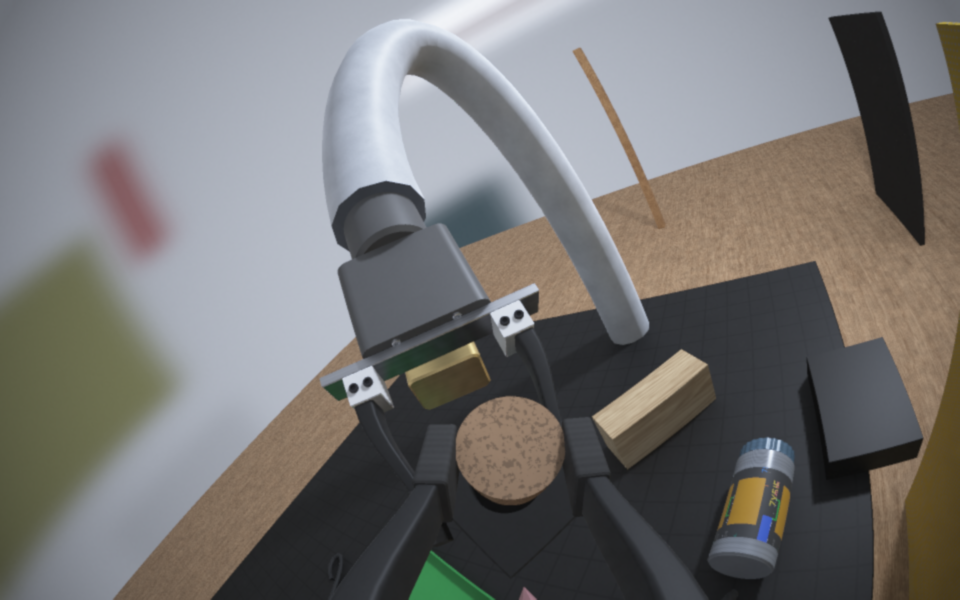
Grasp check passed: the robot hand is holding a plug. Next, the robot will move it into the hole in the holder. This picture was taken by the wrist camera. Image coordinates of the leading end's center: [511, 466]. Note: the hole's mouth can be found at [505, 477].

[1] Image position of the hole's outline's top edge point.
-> [504, 441]

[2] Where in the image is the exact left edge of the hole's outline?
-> [467, 477]

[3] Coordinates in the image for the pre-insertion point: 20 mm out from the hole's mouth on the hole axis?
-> [503, 469]

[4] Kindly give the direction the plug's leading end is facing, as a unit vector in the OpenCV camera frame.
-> [0.08, 0.62, 0.78]

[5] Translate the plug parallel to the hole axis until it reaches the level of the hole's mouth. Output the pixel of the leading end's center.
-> [512, 478]

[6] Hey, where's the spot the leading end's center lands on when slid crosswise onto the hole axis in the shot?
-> [502, 465]

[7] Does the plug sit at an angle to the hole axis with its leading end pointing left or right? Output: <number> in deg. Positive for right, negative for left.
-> -1

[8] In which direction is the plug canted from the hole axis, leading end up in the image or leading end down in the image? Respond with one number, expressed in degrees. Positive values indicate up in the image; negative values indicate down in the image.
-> -5
